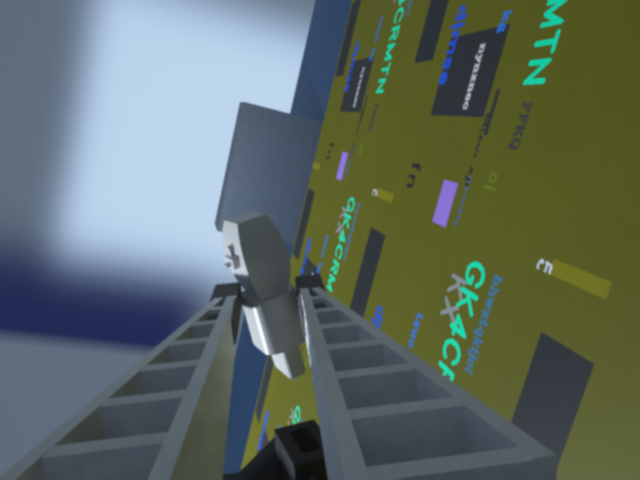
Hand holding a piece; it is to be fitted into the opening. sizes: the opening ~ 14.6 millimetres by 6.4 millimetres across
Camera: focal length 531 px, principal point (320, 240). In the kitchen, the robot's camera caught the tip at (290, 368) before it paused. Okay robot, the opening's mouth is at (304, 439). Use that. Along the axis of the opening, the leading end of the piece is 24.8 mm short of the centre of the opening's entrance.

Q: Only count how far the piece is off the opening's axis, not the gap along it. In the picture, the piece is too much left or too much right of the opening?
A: Too much left

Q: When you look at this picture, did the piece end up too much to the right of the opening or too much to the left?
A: left

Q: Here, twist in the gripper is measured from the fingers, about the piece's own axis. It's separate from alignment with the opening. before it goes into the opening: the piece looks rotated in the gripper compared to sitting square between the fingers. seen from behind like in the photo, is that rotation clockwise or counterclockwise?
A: counterclockwise

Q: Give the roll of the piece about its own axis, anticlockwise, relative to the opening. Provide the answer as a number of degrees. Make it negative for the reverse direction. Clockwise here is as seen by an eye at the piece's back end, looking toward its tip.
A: 7.0

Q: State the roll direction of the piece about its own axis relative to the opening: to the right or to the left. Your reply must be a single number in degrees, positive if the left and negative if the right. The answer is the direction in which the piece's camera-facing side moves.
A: -7.0

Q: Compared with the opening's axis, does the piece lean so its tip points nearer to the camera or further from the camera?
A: Further

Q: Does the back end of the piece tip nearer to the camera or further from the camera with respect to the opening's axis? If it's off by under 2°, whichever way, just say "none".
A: Nearer

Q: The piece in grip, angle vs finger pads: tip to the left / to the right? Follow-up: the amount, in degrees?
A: Right, 10.3°

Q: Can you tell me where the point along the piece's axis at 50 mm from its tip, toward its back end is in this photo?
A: (244, 219)

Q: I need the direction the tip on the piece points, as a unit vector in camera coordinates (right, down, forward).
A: [0.25, 0.93, 0.25]

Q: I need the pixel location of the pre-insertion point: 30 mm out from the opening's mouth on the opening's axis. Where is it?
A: (297, 352)

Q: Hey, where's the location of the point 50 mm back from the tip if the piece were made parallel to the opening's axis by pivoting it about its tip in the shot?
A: (277, 212)

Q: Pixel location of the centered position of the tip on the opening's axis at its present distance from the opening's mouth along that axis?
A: (299, 368)

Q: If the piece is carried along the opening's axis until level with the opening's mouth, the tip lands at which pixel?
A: (296, 440)

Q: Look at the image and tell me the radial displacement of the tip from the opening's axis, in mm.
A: 3 mm

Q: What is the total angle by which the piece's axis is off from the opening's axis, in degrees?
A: 11.7°
